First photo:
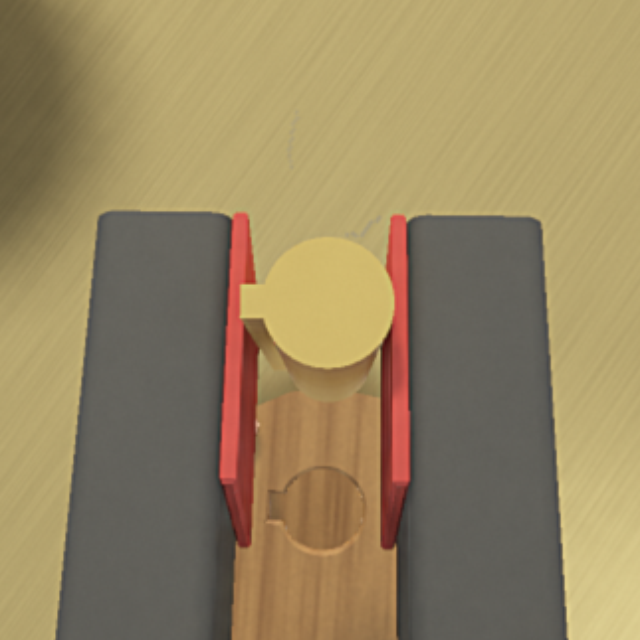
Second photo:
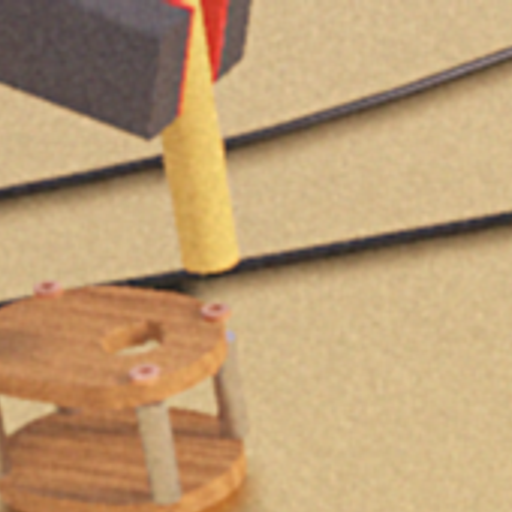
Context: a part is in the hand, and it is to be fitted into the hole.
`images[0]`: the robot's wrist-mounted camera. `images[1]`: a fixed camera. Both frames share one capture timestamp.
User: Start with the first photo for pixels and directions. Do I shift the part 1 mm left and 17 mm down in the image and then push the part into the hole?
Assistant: Not yet. Twist the part 3° clockwise, as seen from its rear end. Then make that move, and slide it straight in.
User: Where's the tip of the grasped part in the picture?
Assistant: (328, 360)
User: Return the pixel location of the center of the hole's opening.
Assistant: (322, 510)
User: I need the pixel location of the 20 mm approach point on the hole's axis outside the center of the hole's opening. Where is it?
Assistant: (321, 518)
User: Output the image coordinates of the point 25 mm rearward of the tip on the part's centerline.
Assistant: (328, 339)
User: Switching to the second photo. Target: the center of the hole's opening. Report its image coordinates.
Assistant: (133, 338)
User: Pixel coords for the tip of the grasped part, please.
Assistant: (210, 259)
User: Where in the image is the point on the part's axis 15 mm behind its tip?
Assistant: (196, 174)
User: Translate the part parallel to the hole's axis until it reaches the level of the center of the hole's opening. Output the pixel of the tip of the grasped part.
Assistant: (225, 350)
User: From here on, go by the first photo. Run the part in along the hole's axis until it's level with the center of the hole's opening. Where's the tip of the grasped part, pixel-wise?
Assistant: (329, 370)
